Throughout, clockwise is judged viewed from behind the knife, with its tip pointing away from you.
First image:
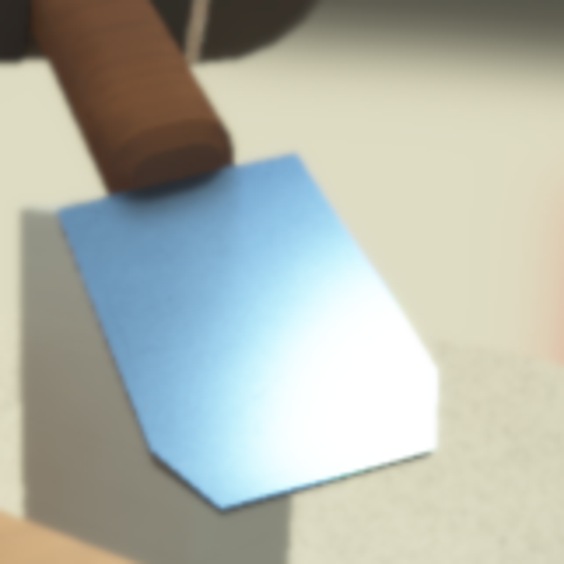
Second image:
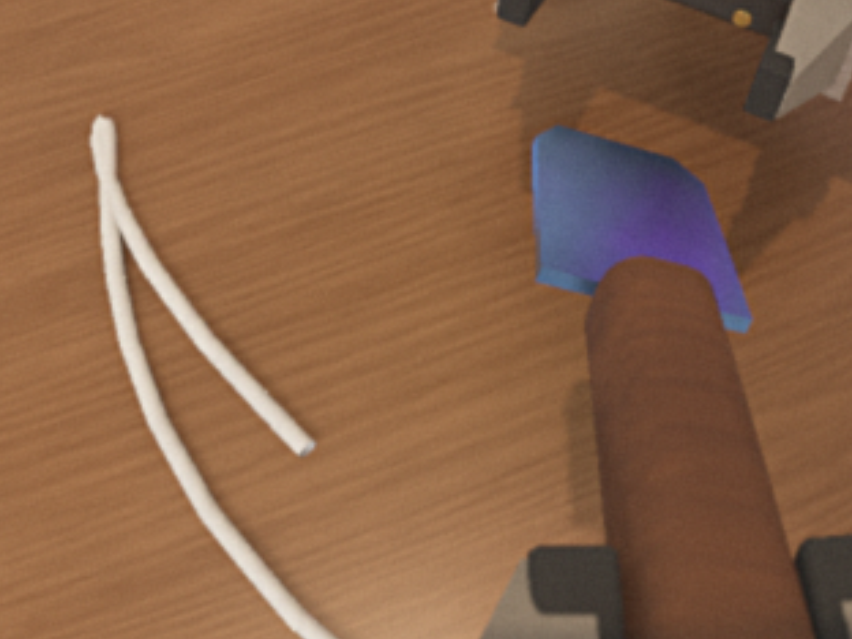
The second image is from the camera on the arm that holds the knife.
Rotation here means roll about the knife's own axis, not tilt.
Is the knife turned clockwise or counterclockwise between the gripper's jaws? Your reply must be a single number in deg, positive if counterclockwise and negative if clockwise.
-16
